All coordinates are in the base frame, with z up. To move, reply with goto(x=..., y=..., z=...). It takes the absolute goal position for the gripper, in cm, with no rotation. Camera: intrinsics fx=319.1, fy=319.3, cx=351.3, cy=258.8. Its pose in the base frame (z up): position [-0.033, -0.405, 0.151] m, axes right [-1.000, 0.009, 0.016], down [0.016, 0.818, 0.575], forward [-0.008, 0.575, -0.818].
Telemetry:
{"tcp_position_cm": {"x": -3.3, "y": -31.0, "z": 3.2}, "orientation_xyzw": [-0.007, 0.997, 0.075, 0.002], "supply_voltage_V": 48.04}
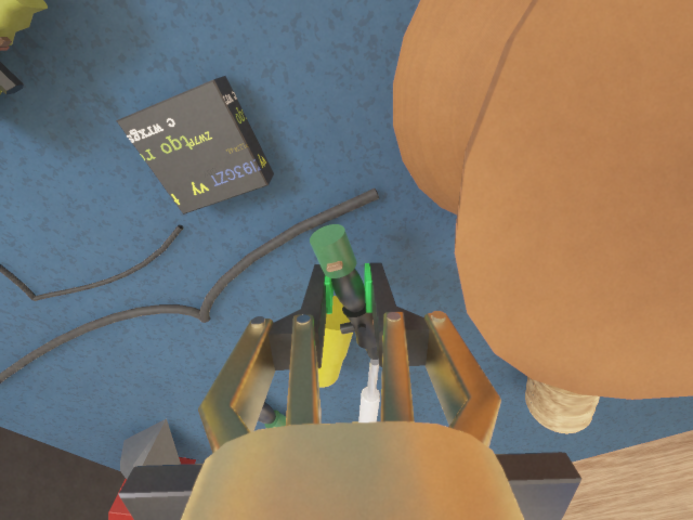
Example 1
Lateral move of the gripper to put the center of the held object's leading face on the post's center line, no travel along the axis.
goto(x=-3.3, y=-31.0, z=3.3)

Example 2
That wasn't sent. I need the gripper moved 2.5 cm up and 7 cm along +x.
goto(x=3.7, y=-31.0, z=5.7)

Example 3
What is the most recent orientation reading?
[-0.007, 0.997, 0.075, 0.002]
